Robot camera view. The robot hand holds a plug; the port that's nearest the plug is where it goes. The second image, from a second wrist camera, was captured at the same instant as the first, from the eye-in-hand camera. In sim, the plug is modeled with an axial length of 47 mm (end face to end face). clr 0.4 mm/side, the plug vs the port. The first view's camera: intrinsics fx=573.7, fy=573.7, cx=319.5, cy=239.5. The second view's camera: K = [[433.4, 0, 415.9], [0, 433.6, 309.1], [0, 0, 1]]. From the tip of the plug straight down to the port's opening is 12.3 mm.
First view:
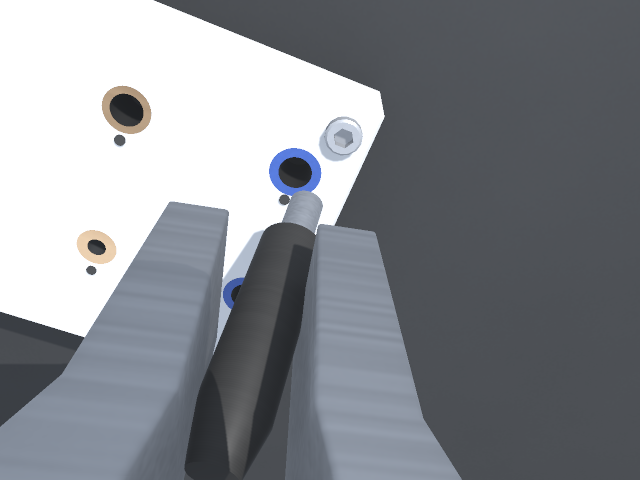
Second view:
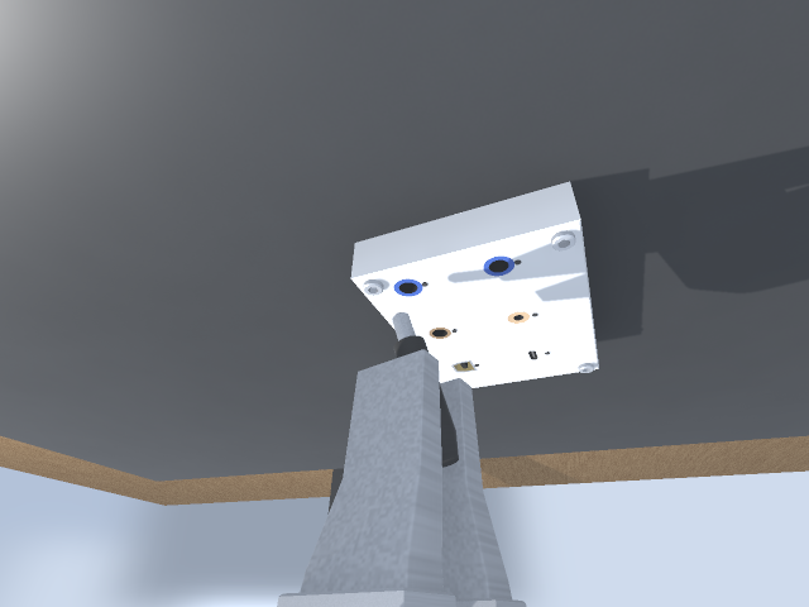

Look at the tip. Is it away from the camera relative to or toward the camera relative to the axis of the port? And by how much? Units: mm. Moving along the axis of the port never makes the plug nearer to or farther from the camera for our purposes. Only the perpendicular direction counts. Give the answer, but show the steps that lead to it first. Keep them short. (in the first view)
The first view: tip at (307, 200), port at (295, 172)
The second view: tip at (399, 315), port at (408, 287)
Let g be the gap along the axis, d the offset away from the first view's camera, and s the offset to the right in the first view
s ≈ 2.9 mm
In the first view it looks 4.2 mm out along the axis: 0.41 g + 0.91 d - 0.03 s = 4.2
In the second view it looks 8.8 mm out along the axis: 0.8 g - 0.35 d - 0.48 s = 8.8
Solving: g = 12.4 mm, d = -0.9 mm
=> toward, 0.9 mm

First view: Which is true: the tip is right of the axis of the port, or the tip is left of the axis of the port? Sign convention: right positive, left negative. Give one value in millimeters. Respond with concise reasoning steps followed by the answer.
Tip at (307, 200), port at (295, 172)
Gap along the axis ≈ 12.3 mm
Pushed straight in, it lands at (311, 170)
Its miss has a component of 15.6 px right
Scale that way ≈ 5.42 px/mm
Offset = 15.6 / 5.42 = 2.9 mm
=> 2.9

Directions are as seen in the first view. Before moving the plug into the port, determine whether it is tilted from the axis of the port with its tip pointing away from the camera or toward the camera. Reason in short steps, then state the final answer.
Tip at (307, 200)
30 mm back along its center line: (256, 347)
If it were straight, that would be at (294, 312)
The difference has a component of 46.4 px away from the camera
At about 6.21 px/mm, that's 46.4 / 6.21 = 7.5 mm
Its rear end leans asin(7.5 / 30) = 14° that way, so its tip points toward the camera
=> toward

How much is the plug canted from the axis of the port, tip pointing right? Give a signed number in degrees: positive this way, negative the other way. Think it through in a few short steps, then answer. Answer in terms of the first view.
Tip at (307, 200)
30 mm back along its center line: (256, 347)
If it were straight, that would be at (294, 312)
The difference has a component of 32.0 px left
At about 8.01 px/mm, that's 32.0 / 8.01 = 4.0 mm
Its rear end leans asin(4.0 / 30) = 8° that way, so its tip points right
=> 8

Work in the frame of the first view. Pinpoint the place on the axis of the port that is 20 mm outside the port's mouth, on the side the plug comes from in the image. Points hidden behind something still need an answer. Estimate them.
(285, 225)

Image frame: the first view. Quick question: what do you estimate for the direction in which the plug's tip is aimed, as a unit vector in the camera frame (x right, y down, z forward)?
[0.20, -0.68, 0.70]

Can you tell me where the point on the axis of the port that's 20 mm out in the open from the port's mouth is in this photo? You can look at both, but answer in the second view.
(407, 340)

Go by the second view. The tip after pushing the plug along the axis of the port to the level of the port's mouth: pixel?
(401, 284)

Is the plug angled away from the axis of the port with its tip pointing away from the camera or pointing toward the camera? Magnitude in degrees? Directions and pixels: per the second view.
away, 3°

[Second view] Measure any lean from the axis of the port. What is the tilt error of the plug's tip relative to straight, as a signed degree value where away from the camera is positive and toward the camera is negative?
+3°
